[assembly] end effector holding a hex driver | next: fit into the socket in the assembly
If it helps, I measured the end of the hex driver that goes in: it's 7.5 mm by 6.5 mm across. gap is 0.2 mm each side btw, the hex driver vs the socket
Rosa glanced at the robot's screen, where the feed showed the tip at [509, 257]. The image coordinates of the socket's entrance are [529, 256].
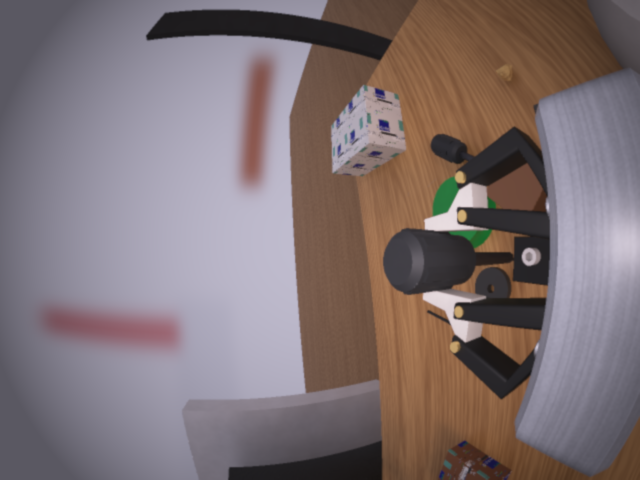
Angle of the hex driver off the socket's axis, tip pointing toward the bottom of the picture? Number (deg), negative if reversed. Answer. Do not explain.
1

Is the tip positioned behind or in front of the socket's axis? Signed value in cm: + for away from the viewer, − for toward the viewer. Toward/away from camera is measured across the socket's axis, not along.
-0.29

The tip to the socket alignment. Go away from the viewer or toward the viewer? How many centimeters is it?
Away, 0.29 cm

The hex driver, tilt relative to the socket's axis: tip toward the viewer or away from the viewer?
Away

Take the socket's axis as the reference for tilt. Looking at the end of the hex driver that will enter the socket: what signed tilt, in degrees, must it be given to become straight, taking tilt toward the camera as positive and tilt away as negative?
5°

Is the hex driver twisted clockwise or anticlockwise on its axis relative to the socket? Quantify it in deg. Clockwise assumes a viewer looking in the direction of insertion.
Unclear from this view: somewhere between 8° clockwise and 22° anticlockwise. A closer look or another angle would help.
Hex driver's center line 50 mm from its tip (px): [472, 259]
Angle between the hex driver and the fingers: 85°
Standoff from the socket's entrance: 3.90 cm
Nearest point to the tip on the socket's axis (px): [506, 259]
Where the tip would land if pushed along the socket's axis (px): [531, 255]
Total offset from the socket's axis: 0.31 cm
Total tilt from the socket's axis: 5°
